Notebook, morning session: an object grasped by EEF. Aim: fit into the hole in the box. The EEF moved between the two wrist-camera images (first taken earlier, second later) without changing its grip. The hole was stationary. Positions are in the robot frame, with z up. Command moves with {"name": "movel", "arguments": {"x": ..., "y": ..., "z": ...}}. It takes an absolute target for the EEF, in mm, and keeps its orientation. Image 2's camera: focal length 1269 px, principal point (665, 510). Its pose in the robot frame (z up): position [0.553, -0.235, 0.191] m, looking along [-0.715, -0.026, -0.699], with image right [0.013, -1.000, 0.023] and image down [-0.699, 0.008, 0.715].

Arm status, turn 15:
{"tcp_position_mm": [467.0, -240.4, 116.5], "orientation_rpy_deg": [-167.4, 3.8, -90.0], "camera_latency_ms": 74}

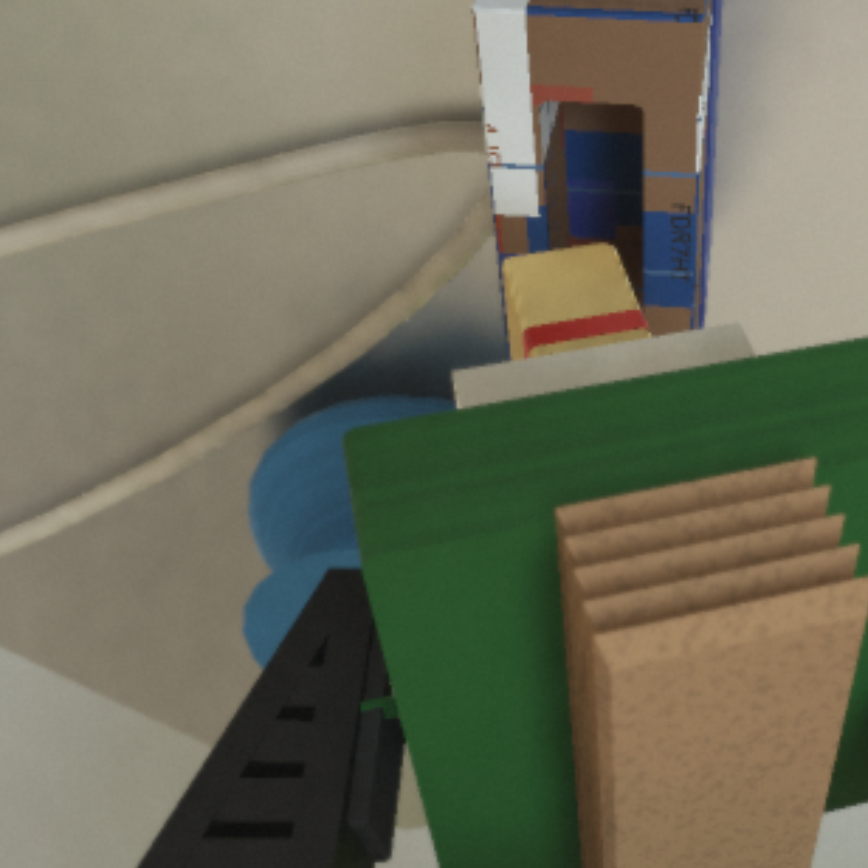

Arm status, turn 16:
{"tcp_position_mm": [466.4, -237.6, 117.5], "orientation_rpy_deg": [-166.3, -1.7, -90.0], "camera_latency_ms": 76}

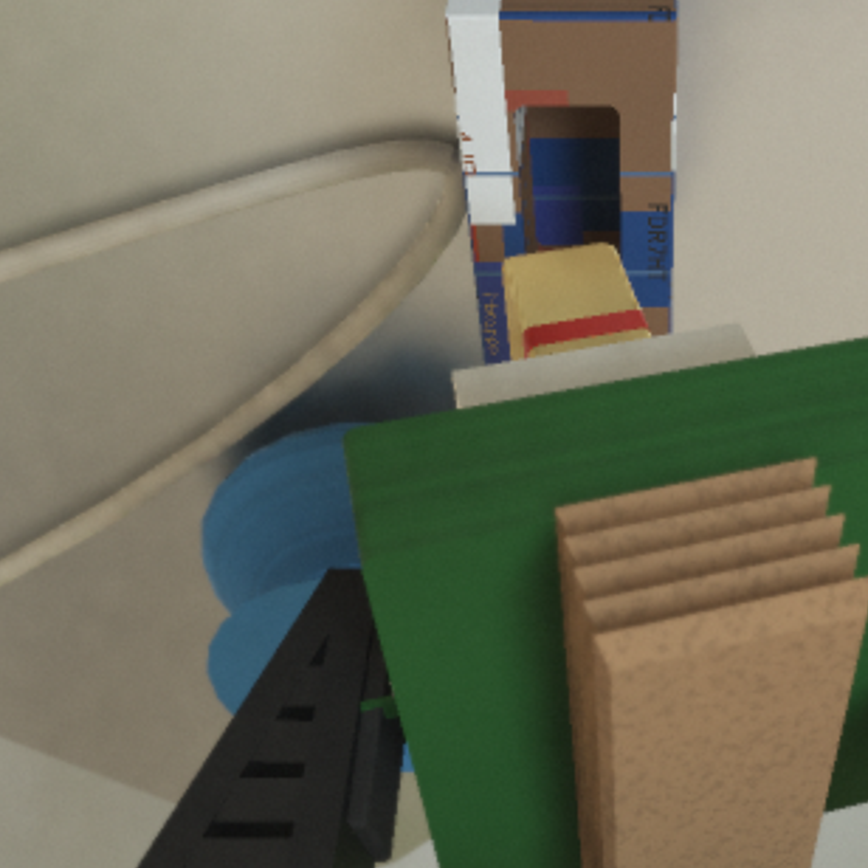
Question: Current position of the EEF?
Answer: [466.4, -237.6, 117.5]

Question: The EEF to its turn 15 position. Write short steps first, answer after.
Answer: Now at [466.4, -237.6, 117.5]
Move by [0.6, -2.8, -1.0]
x: 466.4 + 0.6 = 467.0
y: -237.6 - 2.8 = -240.4
z: 117.5 - 1.0 = 116.5
=> {"name": "movel", "arguments": {"x": 467.0, "y": -240.4, "z": 116.5}}

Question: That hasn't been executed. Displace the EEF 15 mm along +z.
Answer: {"name": "movel", "arguments": {"x": 466.4, "y": -237.6, "z": 132.5}}
